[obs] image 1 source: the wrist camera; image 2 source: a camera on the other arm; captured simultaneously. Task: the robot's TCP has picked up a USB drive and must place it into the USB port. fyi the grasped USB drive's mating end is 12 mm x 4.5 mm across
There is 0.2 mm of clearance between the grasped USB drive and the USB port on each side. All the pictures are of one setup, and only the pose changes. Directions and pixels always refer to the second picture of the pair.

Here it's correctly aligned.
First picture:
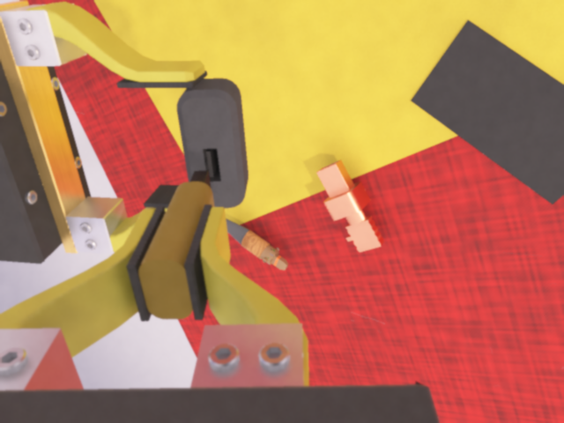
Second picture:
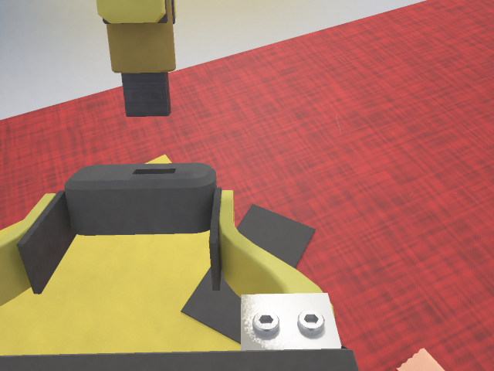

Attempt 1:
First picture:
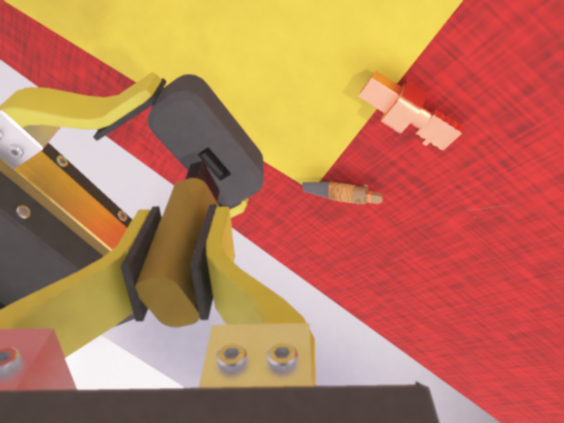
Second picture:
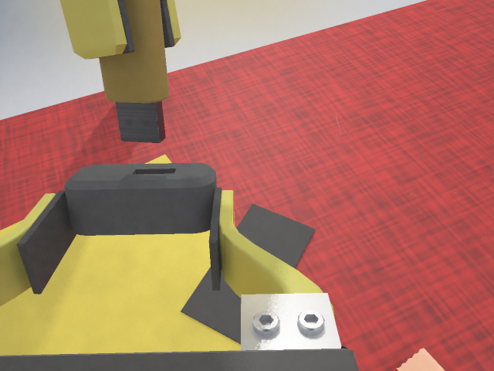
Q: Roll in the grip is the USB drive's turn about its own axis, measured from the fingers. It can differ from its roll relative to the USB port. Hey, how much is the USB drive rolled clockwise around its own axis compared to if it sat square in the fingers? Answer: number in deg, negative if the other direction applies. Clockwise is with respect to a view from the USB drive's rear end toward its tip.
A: -18
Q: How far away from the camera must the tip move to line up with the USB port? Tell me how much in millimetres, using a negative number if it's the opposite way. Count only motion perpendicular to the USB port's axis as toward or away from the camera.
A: 0
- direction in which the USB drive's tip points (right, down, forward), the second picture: [0.02, 0.90, 0.43]
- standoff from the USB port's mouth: 10 mm

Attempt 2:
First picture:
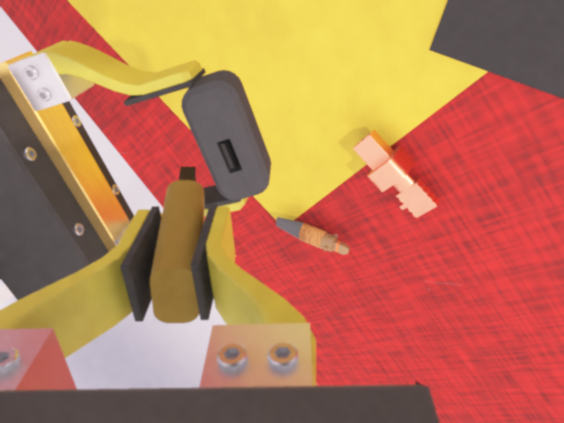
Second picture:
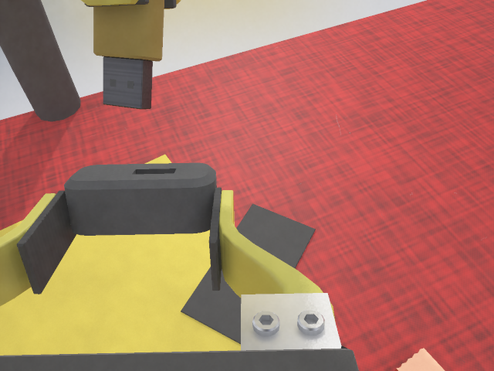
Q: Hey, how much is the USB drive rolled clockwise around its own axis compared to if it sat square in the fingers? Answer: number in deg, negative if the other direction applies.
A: 7
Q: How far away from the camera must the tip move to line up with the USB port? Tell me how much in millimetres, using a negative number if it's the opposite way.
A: 9
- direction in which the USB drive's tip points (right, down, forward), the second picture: [-0.09, 0.97, 0.24]
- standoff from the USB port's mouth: 21 mm

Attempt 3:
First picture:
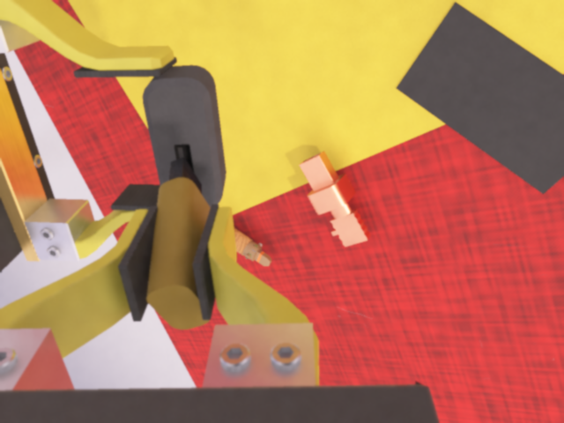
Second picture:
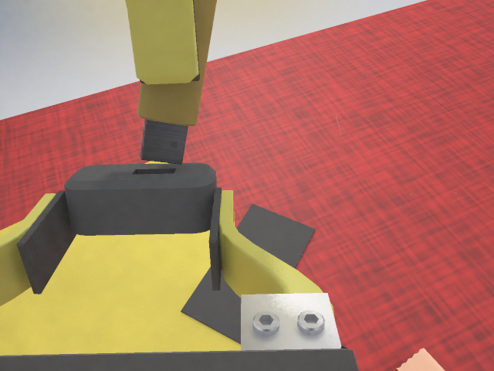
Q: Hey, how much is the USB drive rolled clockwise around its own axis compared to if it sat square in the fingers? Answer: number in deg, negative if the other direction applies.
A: -17
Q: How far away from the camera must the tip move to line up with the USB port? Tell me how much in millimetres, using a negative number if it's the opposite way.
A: 0
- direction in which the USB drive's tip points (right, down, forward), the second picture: [-0.19, 0.95, 0.24]
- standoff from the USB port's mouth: 3 mm
